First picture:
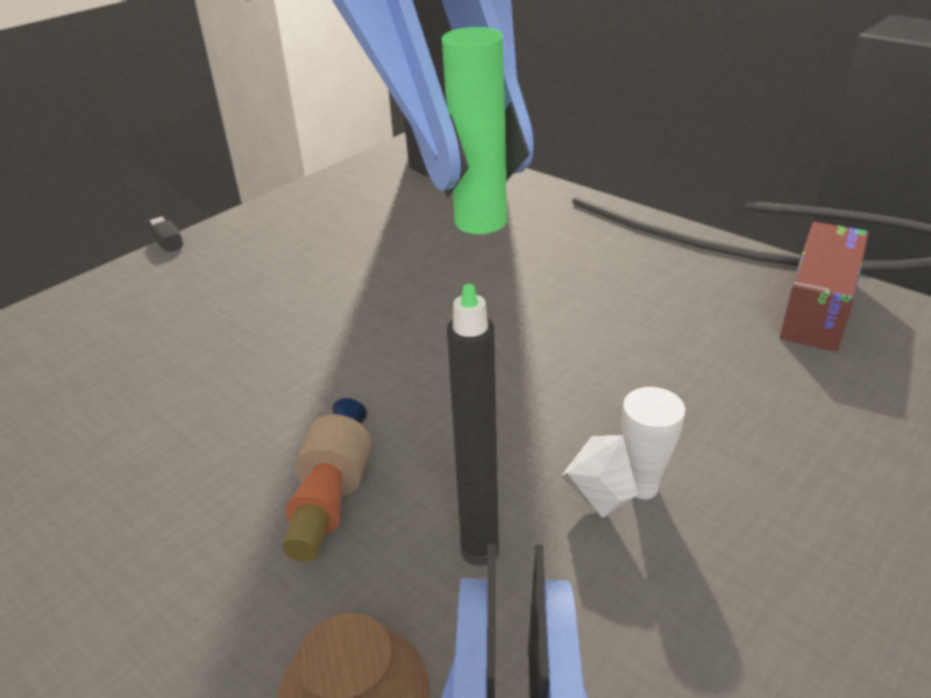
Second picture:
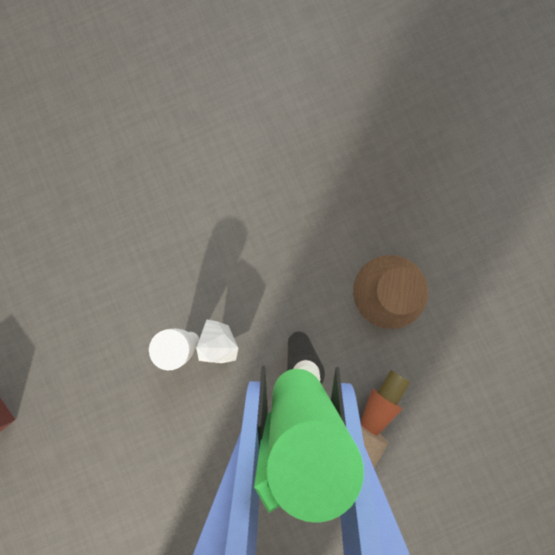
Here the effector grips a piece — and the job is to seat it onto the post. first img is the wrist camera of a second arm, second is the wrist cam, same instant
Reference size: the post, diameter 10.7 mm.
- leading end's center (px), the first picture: [481, 220]
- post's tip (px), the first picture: [468, 287]
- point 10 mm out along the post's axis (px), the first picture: [467, 257]
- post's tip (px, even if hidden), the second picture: [307, 382]
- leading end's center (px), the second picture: [297, 394]
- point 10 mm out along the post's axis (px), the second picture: [309, 389]
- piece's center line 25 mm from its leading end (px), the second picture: [303, 419]
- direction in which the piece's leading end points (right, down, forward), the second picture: [0.00, 0.09, 1.00]
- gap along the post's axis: 21.7 mm
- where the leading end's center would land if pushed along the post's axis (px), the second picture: [296, 378]
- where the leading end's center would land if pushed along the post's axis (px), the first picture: [483, 286]
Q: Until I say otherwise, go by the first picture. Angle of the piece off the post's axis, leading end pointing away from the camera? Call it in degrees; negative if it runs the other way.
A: 2.2
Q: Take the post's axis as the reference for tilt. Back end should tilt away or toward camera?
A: away
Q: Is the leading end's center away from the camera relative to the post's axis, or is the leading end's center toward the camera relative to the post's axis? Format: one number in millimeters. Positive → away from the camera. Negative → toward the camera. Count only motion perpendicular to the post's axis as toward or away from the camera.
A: 0.2
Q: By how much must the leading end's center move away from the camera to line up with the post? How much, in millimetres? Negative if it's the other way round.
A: -0.2
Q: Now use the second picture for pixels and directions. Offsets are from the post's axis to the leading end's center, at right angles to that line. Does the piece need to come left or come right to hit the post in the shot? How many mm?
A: Right, 4.0 mm
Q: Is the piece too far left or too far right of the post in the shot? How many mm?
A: Left, 4.0 mm
